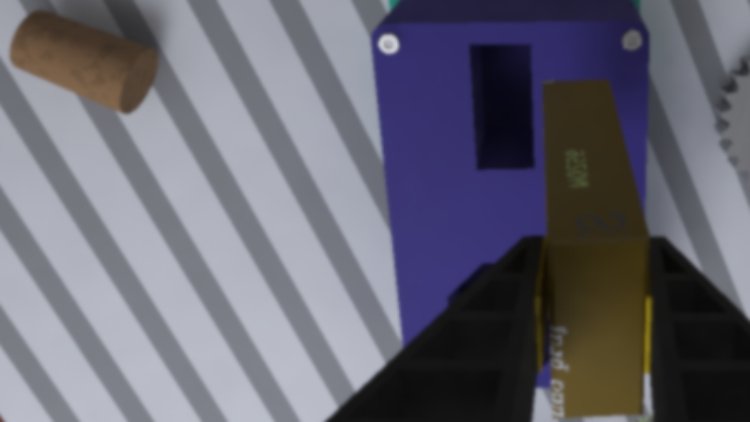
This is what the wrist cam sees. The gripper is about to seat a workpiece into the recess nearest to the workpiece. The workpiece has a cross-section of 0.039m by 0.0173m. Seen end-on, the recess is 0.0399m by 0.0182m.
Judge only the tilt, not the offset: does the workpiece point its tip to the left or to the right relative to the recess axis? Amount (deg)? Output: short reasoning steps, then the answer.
Tip at (576, 147)
50 mm back along its center line: (587, 240)
If it were straight, that would be at (584, 231)
The difference has a component of 3.7 px to the right
At about 4.64 px/mm, that's 3.7 / 4.64 = 0.8 mm
Its tail end leans asin(0.8 / 50) = 1° that way, so its tip points to the left
=> left, 1°

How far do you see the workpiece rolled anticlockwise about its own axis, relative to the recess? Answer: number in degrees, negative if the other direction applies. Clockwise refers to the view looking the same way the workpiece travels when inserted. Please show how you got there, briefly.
Across its tip, its midline runs from (547, 148) to (604, 147)
Matched to the recess, that would run from (547, 148) to (604, 147)
So it's rolled about 0°
=> 0

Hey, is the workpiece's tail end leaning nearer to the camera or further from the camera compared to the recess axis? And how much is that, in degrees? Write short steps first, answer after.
If it were straight, the workpiece would be seen about 21° from end-on
It's seen about 24° from end-on
Its tail end leans 24 - 21 = 3° further from the camera, so its tip points nearer to the camera
=> further, 3°

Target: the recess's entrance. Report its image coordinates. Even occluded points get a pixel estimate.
(502, 108)

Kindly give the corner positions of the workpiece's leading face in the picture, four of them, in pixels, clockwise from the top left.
(545, 82), (605, 81), (604, 208), (548, 210)

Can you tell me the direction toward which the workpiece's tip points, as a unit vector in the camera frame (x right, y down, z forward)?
[-0.07, -0.42, 0.90]

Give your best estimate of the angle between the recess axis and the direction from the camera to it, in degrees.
18°

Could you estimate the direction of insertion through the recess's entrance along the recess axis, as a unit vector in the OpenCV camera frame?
[-0.06, -0.38, 0.92]

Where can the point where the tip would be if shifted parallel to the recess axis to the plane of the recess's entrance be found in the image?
(572, 110)
